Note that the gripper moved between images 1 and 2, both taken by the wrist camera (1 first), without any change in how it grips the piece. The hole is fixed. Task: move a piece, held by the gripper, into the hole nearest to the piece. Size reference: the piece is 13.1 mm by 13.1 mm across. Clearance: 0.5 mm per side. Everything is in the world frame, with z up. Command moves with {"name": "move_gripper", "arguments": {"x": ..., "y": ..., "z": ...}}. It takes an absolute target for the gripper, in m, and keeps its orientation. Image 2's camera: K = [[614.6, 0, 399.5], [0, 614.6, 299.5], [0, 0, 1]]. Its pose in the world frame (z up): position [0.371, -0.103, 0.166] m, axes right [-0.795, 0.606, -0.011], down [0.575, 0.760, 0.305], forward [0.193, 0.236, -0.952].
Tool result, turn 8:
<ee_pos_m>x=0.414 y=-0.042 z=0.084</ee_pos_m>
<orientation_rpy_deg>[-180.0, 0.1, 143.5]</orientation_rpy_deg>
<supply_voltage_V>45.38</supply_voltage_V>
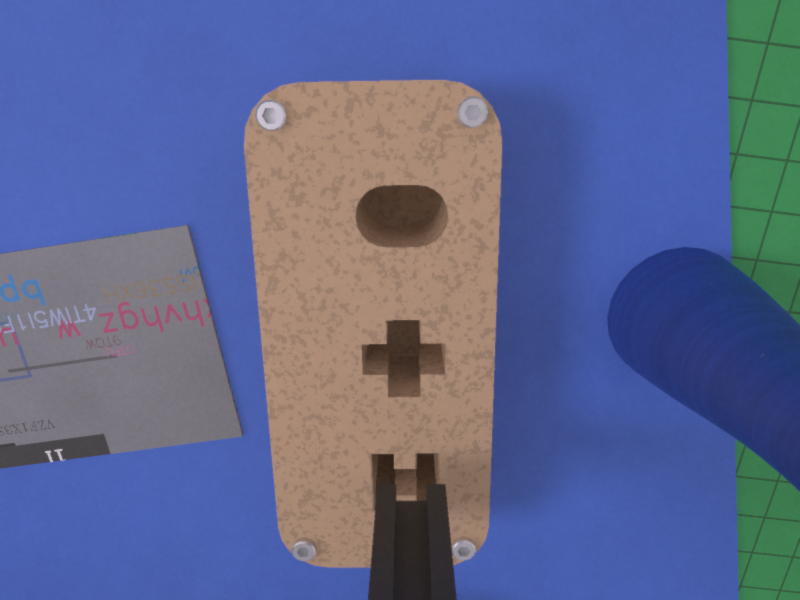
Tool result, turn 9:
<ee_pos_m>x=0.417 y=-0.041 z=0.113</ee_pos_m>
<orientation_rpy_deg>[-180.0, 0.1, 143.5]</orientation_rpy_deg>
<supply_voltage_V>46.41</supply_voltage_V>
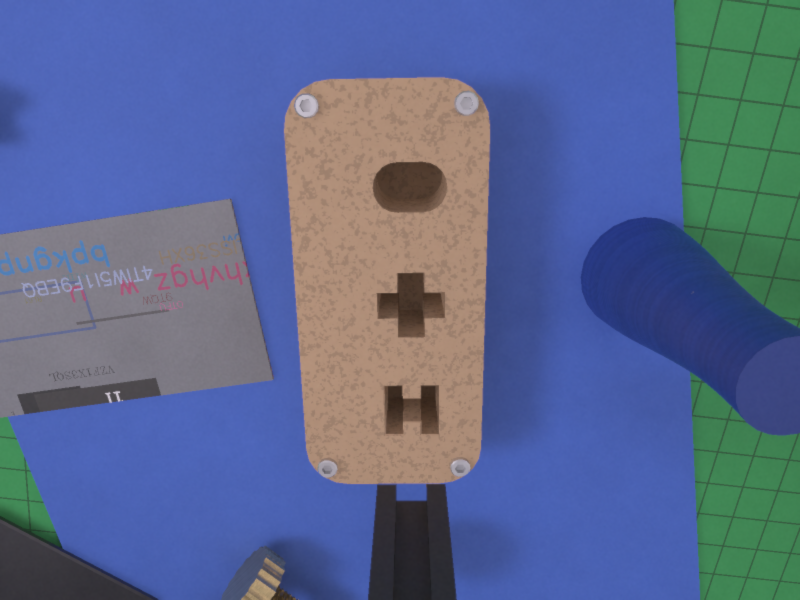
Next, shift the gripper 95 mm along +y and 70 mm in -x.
{"name": "move_gripper", "arguments": {"x": 0.347, "y": 0.054, "z": 0.113}}
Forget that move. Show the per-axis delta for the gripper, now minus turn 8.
x=0.003 y=0.001 z=0.029
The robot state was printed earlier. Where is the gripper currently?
x=0.417 y=-0.041 z=0.113
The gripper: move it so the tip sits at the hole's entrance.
{"name": "move_gripper", "arguments": {"x": 0.417, "y": -0.041, "z": 0.072}}
